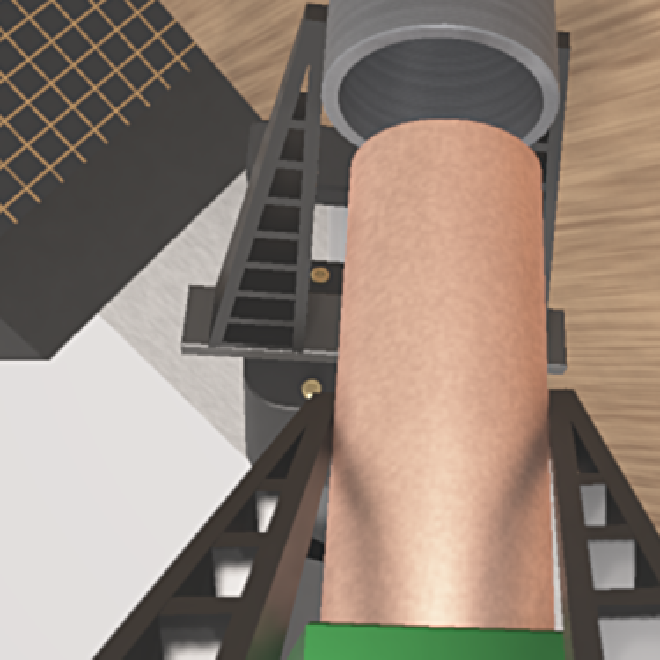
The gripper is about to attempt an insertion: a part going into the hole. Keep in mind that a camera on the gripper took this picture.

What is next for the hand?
It's lined up and straight, so slide it straight in.
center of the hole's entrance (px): (441, 104)
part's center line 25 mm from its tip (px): (444, 312)
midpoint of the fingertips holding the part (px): (443, 402)
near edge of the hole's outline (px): (442, 37)
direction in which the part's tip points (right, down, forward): [-0.02, -0.87, 0.50]
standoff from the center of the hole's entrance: 13.3 mm
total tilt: 0.4 degrees
